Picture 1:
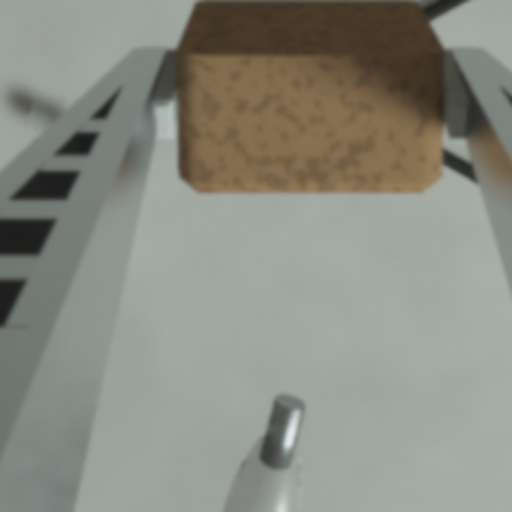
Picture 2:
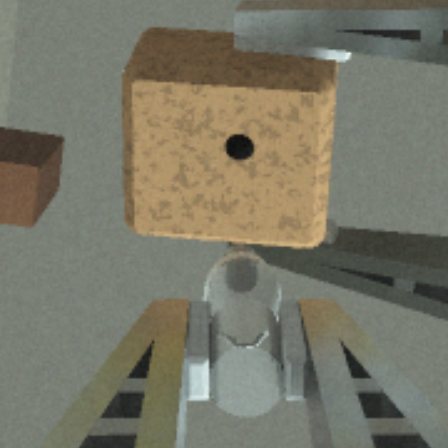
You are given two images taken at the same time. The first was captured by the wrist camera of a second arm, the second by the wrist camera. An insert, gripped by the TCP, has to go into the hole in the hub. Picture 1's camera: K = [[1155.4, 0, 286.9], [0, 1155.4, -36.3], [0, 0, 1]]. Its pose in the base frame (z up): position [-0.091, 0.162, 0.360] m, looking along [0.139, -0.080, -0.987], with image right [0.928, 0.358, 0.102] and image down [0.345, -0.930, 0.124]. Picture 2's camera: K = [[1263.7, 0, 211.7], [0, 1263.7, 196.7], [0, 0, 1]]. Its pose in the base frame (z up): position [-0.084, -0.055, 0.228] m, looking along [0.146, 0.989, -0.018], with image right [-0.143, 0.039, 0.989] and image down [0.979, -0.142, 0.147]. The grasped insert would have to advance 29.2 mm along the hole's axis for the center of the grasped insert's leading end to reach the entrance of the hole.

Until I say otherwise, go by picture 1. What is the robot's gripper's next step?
Tilt the insert's tail end 14° right and 7° to the far side, pivoting on its leading end. Shift the insert 0.8 mm left and 3.3 mm to the far side. Then slide it straight in.
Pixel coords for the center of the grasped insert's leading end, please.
x=290, y=401
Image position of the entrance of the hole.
x=283, y=159
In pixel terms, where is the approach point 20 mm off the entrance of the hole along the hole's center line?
x=283, y=317
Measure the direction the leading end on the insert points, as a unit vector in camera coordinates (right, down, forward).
[0.25, -0.97, -0.05]
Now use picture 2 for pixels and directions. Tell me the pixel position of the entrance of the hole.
x=239, y=147
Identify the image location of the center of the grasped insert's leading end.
x=240, y=258
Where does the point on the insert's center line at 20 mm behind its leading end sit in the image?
x=243, y=312
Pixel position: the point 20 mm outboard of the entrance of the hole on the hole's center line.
x=223, y=214
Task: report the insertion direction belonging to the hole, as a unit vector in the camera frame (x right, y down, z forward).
[0.13, -0.48, 0.87]
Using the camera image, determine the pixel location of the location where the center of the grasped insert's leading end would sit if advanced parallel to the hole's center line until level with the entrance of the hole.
x=261, y=154
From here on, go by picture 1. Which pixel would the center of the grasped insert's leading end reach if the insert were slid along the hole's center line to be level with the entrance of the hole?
x=290, y=168
